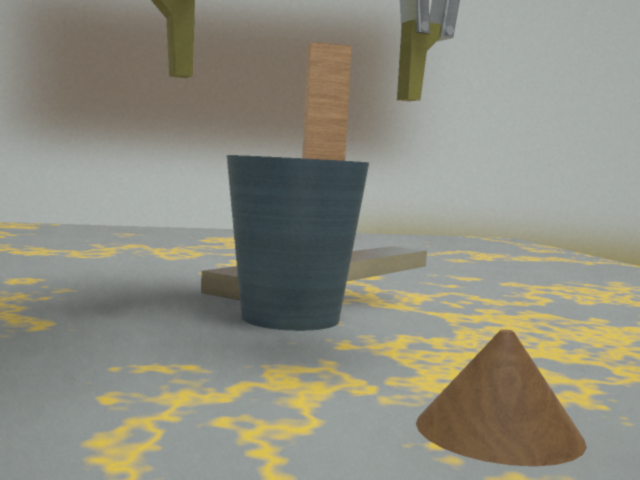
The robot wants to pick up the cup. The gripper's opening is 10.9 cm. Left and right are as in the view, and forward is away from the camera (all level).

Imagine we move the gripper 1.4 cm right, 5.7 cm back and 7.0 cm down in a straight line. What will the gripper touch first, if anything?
Nothing
